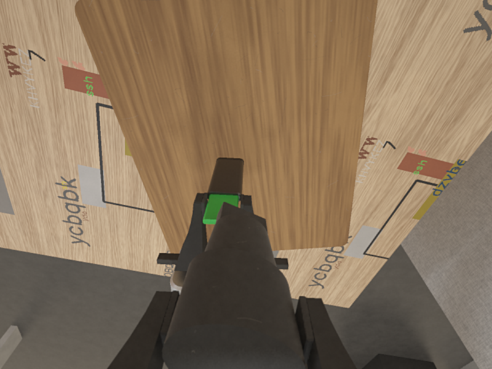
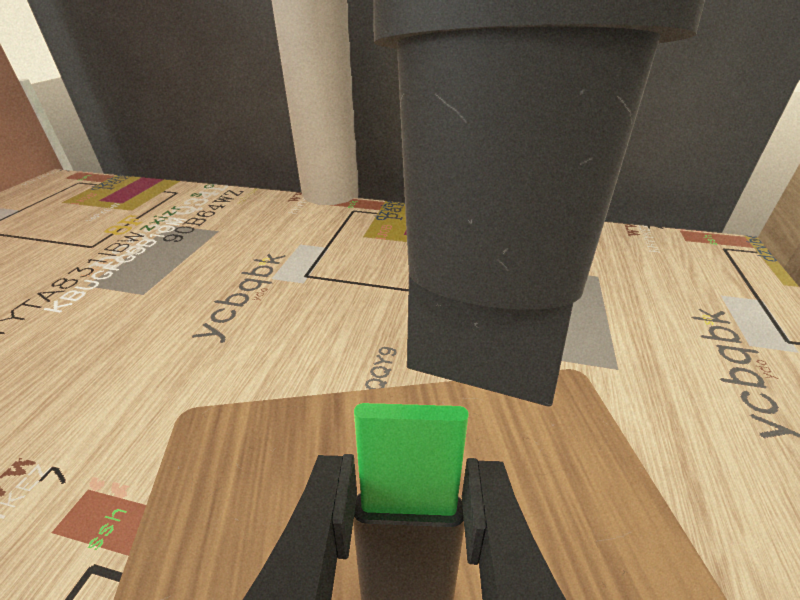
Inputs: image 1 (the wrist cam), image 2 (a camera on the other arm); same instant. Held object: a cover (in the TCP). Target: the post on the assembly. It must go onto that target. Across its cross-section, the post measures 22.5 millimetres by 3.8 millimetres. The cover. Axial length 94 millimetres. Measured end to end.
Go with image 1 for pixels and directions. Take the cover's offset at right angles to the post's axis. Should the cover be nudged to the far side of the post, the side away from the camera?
Yes
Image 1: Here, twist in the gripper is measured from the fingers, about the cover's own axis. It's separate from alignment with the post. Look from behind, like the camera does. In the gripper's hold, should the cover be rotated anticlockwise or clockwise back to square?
It should be rotated anticlockwise by 22 degrees.
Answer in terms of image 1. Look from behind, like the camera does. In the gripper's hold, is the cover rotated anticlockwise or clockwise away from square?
It's rotated clockwise by 22 degrees.
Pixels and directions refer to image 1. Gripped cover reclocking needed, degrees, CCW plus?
+22°
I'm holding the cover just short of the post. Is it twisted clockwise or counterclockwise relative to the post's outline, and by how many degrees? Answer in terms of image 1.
Clockwise, 22 degrees.
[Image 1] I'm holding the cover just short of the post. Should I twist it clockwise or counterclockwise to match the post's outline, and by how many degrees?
Counterclockwise, 22 degrees.
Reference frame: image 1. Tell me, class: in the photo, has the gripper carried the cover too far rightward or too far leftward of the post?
It has carried it too far rightward.
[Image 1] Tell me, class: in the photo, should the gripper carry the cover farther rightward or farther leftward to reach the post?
It should carry it farther leftward.
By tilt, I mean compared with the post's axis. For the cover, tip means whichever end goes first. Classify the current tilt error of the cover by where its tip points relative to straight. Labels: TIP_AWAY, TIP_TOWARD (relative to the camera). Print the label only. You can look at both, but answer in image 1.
TIP_AWAY
